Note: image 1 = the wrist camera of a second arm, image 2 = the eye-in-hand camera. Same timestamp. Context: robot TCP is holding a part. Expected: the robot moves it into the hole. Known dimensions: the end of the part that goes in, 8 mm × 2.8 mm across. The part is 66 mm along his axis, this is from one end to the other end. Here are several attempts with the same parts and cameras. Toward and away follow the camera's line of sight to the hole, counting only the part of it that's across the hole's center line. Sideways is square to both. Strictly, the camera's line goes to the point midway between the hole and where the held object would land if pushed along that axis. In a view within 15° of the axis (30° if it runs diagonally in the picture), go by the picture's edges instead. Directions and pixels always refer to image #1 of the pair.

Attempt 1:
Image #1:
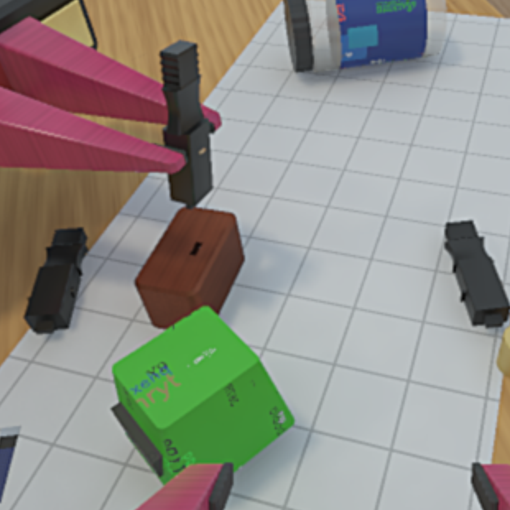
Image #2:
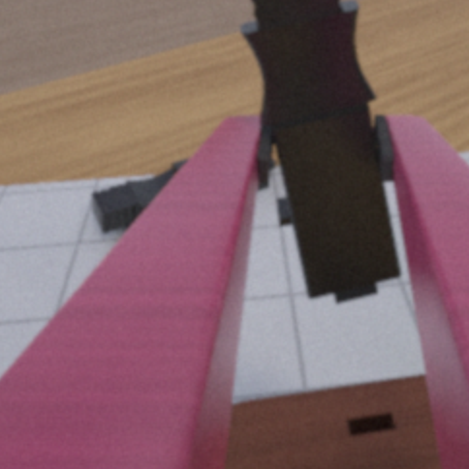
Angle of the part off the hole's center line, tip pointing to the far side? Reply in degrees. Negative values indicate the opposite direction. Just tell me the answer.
-7

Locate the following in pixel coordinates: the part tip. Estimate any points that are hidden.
x=193, y=205

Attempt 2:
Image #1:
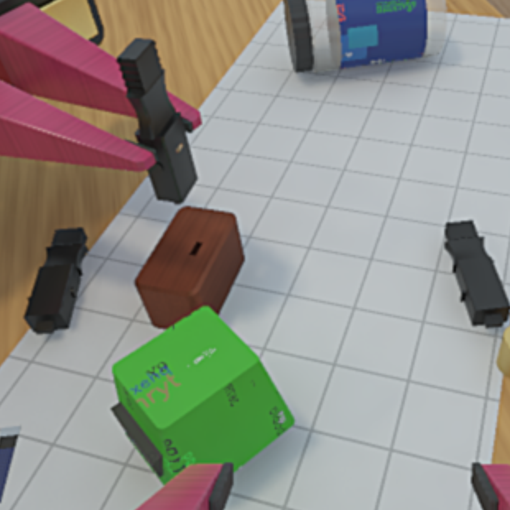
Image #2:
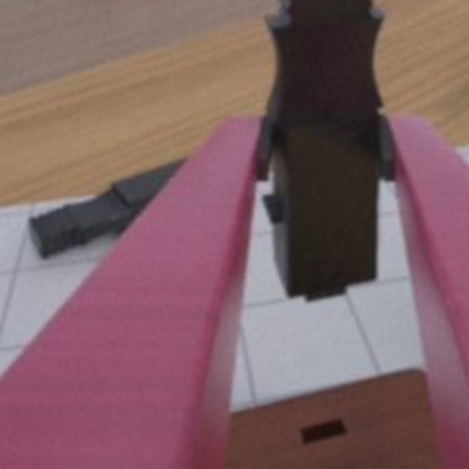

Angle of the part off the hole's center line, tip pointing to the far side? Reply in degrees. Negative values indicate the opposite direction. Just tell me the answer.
0

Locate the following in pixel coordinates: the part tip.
x=180, y=198

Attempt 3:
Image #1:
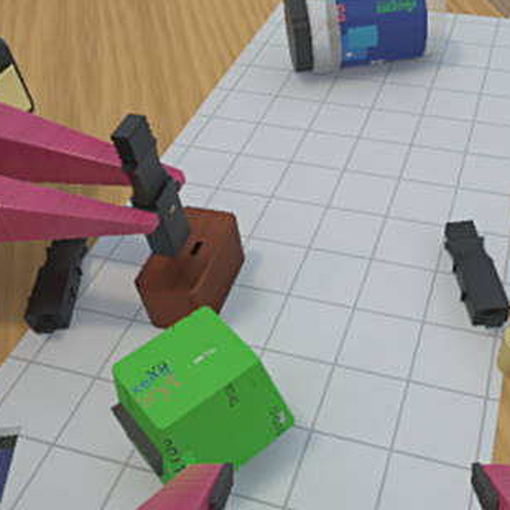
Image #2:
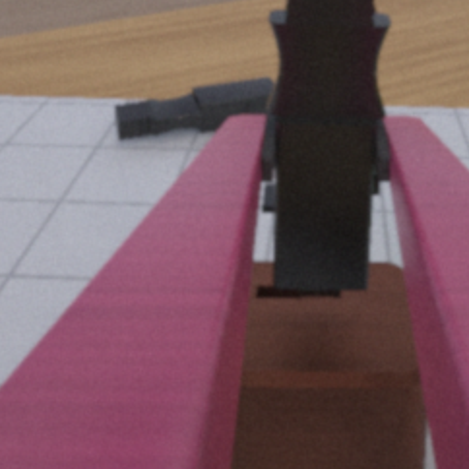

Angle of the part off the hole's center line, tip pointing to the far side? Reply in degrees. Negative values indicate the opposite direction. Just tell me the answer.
1

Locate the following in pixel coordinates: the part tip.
x=175, y=251

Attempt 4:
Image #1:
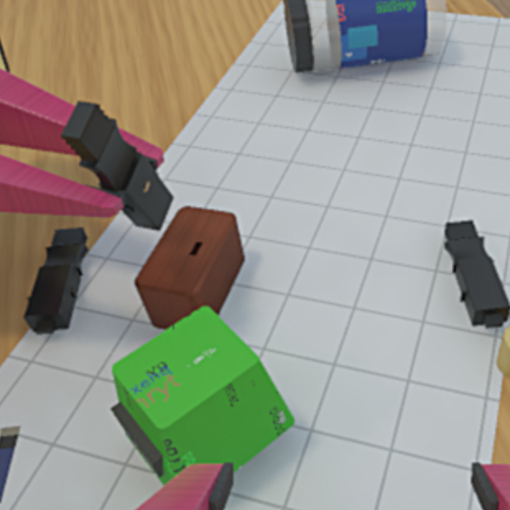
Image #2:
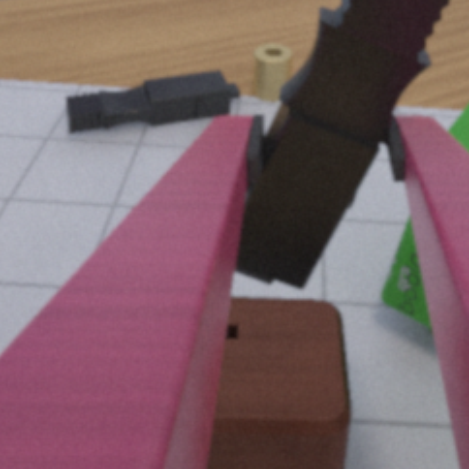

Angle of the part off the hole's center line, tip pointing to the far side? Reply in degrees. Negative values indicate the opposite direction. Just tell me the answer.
16

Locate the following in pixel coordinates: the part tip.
x=160, y=217
